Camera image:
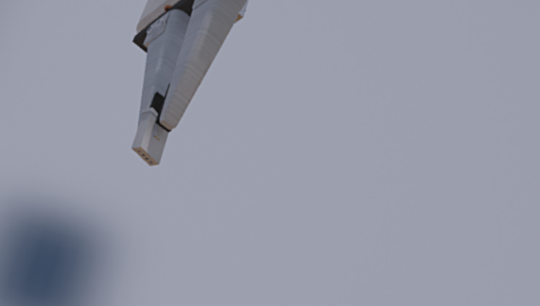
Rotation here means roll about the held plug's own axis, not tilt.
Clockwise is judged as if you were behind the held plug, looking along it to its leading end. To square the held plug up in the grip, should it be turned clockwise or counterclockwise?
clockwise

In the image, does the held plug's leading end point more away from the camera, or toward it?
toward

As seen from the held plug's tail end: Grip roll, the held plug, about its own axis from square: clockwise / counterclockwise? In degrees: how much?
17 degrees counterclockwise
